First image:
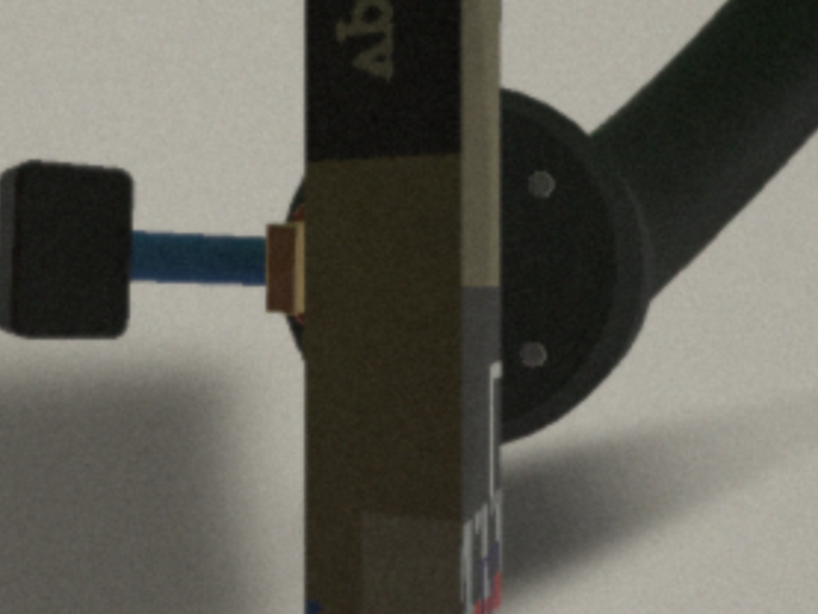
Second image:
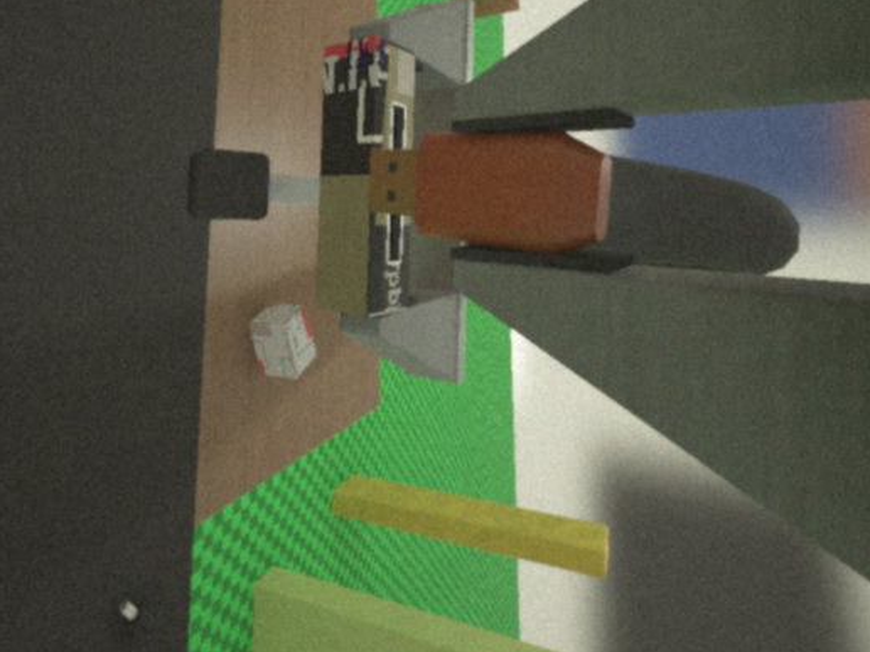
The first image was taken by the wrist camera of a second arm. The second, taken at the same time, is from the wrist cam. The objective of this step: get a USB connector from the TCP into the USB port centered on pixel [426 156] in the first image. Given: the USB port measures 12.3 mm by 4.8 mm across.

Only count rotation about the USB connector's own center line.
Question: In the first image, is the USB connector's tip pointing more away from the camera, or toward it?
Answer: toward
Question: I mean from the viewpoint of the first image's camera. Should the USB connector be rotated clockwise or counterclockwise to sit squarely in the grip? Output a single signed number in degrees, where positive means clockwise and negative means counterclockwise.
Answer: 0
